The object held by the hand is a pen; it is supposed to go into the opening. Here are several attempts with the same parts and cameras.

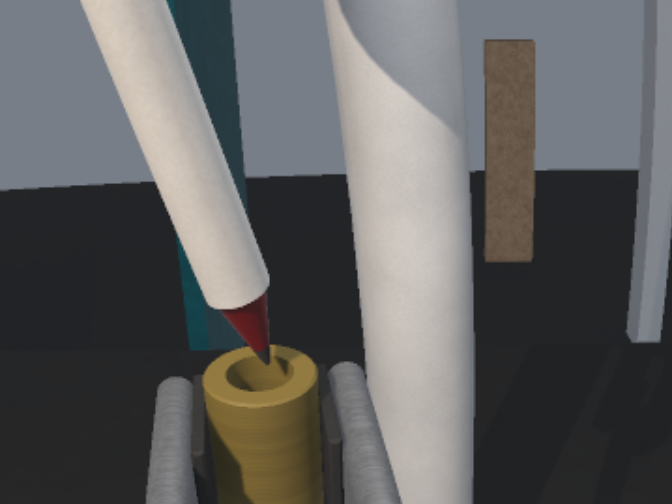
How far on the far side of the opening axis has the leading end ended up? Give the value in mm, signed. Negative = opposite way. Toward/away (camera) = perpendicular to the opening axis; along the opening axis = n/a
0
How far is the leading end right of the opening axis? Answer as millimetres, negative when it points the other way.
1
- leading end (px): [267, 363]
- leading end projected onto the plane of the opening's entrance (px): [268, 372]

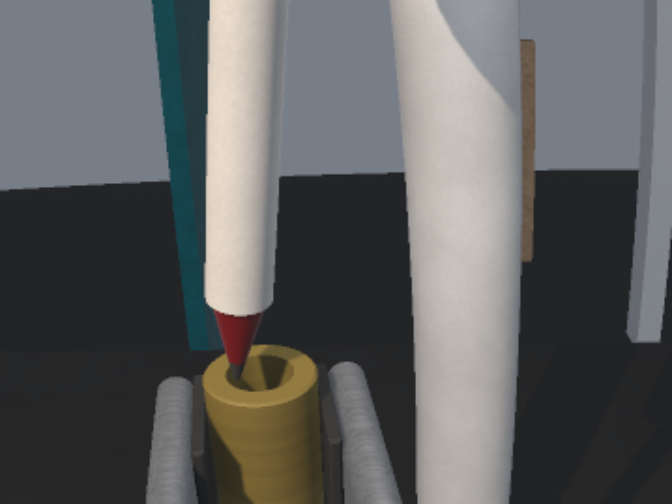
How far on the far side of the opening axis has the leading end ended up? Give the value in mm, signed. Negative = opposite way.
-1
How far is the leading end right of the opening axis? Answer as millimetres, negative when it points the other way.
-4
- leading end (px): [236, 378]
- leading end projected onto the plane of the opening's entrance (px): [236, 379]

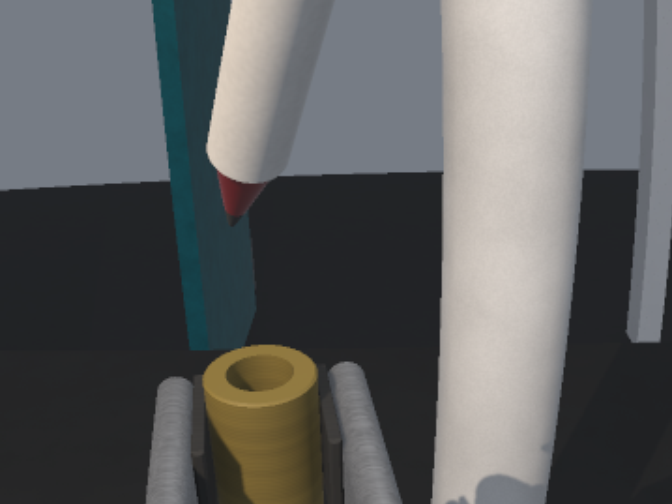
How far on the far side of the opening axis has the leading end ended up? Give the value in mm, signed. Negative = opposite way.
-10
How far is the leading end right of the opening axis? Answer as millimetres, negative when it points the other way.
-2
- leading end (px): [231, 223]
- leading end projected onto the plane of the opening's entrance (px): [249, 410]

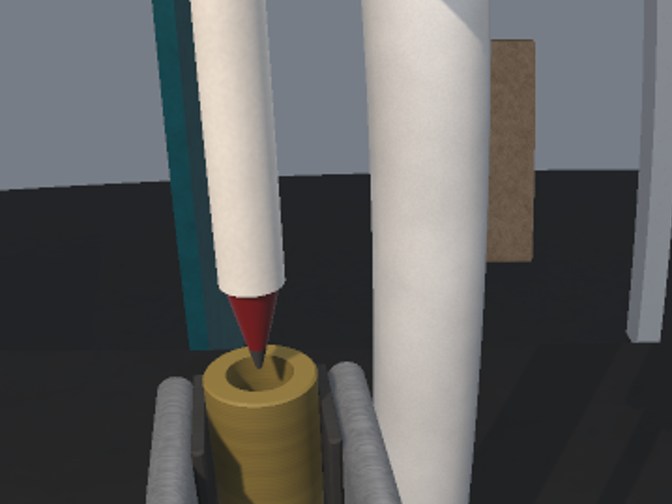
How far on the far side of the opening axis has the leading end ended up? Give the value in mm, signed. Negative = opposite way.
0
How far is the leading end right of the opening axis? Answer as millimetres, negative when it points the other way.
0
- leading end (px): [259, 367]
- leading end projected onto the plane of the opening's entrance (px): [259, 372]

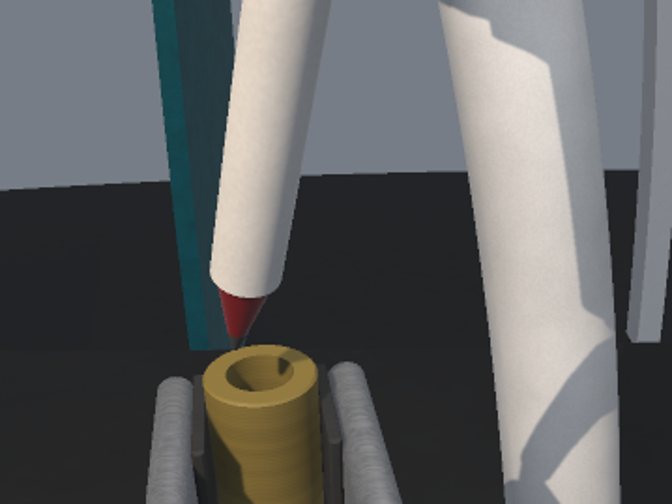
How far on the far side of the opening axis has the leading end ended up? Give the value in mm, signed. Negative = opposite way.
-4
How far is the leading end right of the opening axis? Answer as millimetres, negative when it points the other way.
-3
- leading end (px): [234, 348]
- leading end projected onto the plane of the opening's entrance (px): [239, 389]

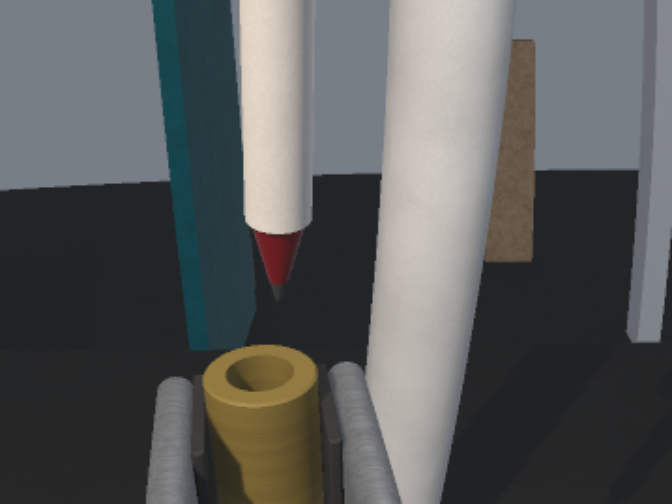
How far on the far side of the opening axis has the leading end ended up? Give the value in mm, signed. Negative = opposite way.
5
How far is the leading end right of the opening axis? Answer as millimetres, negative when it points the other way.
4
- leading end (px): [278, 299]
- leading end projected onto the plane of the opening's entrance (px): [282, 353]

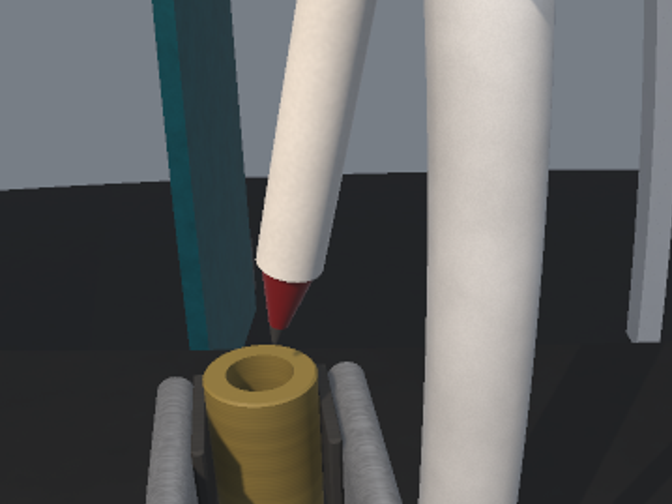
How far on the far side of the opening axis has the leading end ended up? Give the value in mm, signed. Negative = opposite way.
1
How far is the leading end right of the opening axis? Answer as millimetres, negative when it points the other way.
3
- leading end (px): [275, 342]
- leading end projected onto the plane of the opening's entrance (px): [277, 368]

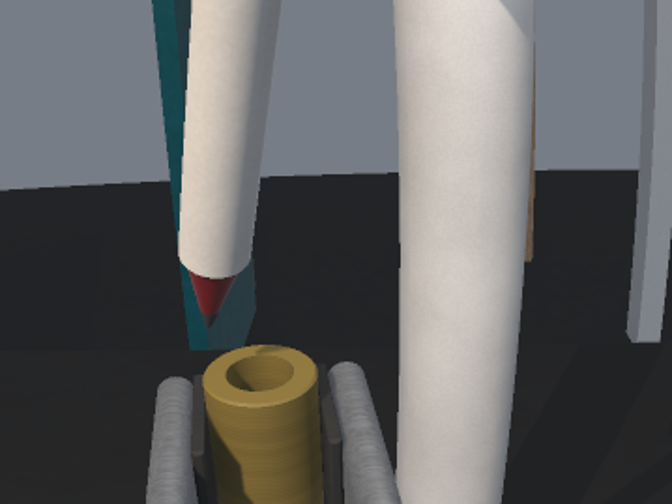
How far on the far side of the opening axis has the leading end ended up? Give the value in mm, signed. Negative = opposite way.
-2
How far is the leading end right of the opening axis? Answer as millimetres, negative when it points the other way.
-7
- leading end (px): [208, 324]
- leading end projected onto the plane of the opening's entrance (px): [215, 385]
